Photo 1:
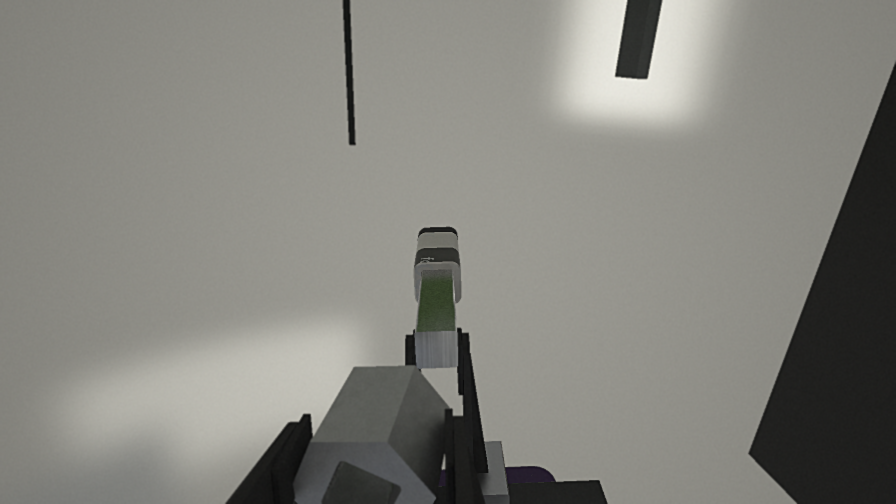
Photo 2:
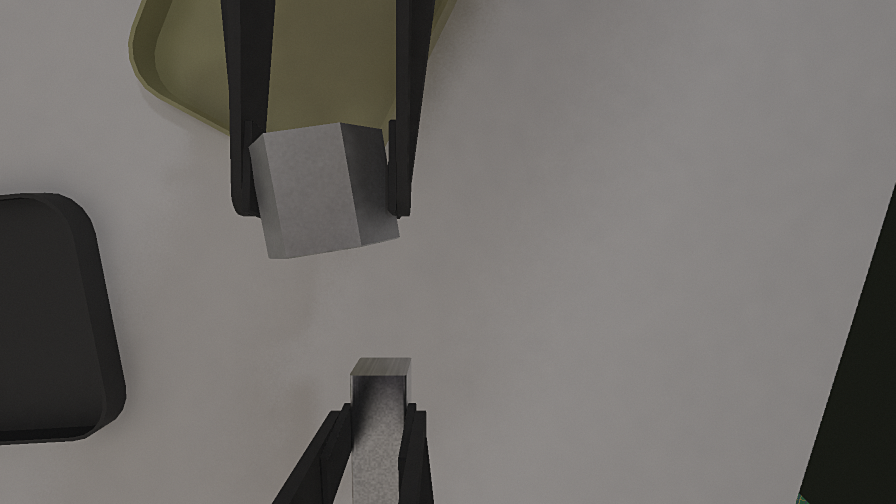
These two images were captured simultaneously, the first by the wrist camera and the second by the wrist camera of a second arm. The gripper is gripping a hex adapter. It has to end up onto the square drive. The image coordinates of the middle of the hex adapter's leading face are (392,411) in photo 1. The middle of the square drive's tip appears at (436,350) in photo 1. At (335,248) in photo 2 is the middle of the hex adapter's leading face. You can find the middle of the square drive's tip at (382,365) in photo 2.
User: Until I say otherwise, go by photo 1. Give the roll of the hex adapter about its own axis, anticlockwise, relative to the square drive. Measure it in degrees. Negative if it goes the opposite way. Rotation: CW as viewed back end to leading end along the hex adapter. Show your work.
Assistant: Across its leading end, its midline runs from (344,389) to (441,432)
Matched to the square drive, that would run from (341,407) to (445,414)
So it's rolled about 25° clockwise
=> -25
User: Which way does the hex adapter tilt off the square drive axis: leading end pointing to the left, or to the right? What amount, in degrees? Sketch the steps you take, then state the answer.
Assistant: Leading end at (392,411)
20 mm back along its center line: (368,475)
If it were straight, that would be at (383,476)
The difference has a component of 15.3 px to the left
At about 4.93 px/mm, that's 15.3 / 4.93 = 3.1 mm
Its back end leans asin(3.1 / 20) = 9° that way, so its leading end points to the right
=> Right, 9°
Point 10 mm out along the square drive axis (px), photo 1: (436,369)
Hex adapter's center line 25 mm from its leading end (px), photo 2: (315,138)
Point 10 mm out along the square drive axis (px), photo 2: (381,323)
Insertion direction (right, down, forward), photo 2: [0.00, 1.00, 0.09]
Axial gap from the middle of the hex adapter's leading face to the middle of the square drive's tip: 27.5 mm
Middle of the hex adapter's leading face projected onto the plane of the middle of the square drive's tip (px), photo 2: (337,365)
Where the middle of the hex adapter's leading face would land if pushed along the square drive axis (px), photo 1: (401,350)
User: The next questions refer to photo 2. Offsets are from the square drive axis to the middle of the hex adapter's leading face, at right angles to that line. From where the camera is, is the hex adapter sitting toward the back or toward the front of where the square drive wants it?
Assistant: back
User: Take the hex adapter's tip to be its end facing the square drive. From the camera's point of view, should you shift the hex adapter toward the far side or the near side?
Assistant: The near side
